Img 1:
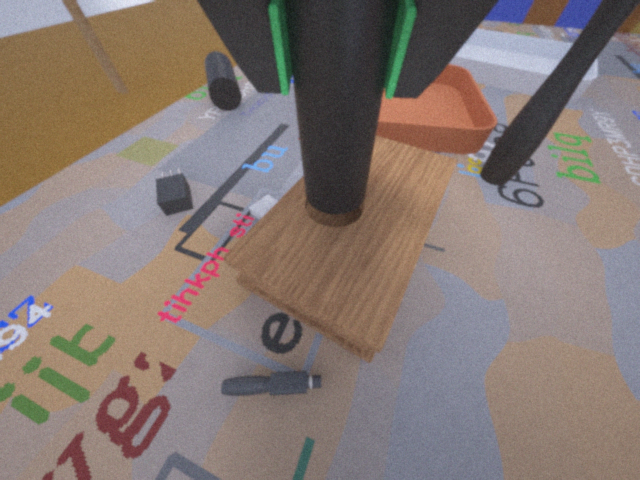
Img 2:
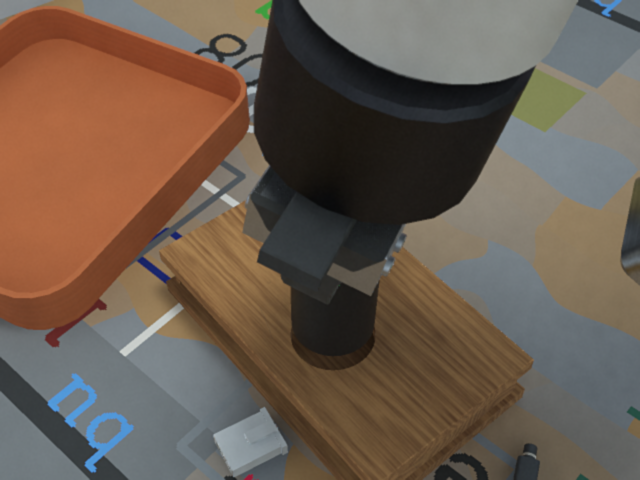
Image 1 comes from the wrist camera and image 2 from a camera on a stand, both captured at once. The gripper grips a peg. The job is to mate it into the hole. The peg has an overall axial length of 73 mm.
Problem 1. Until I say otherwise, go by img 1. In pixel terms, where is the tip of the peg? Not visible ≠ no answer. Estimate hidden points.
(335, 191)

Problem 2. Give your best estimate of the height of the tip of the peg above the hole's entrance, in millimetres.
8.3 mm

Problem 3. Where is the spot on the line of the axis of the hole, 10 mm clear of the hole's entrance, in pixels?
(335, 189)

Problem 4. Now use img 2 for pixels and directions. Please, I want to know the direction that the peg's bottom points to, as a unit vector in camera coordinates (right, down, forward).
[-0.01, 0.61, 0.79]

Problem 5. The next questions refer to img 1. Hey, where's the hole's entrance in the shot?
(334, 204)

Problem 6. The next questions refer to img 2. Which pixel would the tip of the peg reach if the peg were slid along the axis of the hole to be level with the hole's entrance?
(333, 333)

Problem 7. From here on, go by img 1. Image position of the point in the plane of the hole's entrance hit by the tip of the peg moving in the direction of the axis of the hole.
(334, 204)

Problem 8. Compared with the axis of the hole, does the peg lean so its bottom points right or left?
right

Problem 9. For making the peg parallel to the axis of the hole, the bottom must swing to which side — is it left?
yes

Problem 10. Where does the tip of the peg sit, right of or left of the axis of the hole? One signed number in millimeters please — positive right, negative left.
0.0

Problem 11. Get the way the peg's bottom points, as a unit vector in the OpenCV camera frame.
[0.03, 0.57, 0.82]

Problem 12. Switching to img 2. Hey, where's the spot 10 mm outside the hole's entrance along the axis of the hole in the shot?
(333, 317)

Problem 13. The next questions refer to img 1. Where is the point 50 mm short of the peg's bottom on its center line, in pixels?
(339, 70)

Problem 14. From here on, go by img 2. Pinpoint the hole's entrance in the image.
(333, 333)

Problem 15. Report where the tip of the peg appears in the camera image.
(333, 319)

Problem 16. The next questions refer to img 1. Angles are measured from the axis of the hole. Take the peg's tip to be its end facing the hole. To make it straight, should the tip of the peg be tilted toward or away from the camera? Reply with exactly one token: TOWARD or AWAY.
TOWARD

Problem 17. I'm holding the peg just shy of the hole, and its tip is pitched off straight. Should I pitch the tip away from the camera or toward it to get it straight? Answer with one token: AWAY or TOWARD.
TOWARD
